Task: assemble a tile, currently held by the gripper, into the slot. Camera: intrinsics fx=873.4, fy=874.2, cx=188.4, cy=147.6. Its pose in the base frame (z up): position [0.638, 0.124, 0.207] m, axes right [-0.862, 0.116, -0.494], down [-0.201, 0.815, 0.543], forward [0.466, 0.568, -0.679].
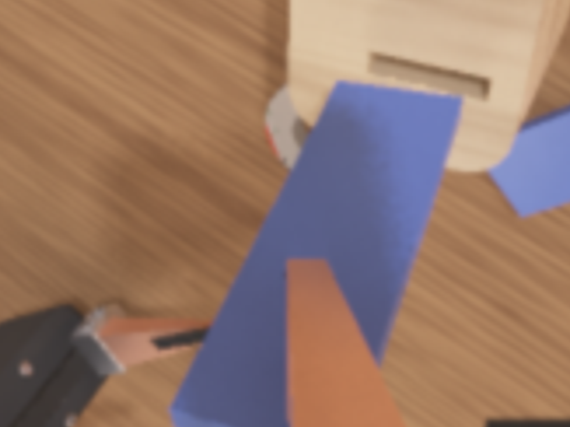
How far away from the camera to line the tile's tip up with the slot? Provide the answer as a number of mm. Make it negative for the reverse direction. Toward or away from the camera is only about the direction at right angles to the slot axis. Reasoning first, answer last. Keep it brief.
Tip at (398, 97), slot at (426, 76)
Gap along the axis ≈ 9.2 mm
Pushed straight in, it lands at (413, 74)
Its miss has a component of 5.3 px away from the camera
Scale that way ≈ 4.21 px/mm
Offset = 5.3 / 4.21 = 1.3 mm
Answer: -1.3

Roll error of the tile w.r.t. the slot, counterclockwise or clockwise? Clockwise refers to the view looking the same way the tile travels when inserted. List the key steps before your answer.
Across its tip, its midline runs from (337, 89) to (462, 106)
Matched to the slot, that would run from (337, 86) to (462, 109)
So it's rolled about 3° counterclockwise
Answer: Counterclockwise

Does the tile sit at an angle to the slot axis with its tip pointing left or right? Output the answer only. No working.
Left

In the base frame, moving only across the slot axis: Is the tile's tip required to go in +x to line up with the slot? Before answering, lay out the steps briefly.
Move right ≈ 2.4 mm, along [-0.90, 0.43, 0.00]
Move away from the camera ≈ -1.3 mm, along [0.43, 0.90, 0.00]
x: 2.4 × -0.9 + -1.3 × 0.43 = -2.7 mm
Answer: No

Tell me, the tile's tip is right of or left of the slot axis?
Left

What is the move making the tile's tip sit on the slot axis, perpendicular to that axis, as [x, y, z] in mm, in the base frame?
[-2.7, -0.1, 0.0]

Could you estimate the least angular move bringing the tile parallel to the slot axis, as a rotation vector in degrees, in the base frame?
[4, 5, 0]

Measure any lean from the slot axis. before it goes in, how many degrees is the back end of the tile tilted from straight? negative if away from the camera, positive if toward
-2°

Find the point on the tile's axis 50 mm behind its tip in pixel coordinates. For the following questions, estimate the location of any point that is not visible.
(320, 284)

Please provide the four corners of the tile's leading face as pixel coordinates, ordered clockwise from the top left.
(337, 79), (463, 96), (461, 116), (338, 98)

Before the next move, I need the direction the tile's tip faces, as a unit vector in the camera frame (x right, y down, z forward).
[0.40, -0.62, 0.67]

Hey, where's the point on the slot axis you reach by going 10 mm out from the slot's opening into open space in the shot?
(410, 101)
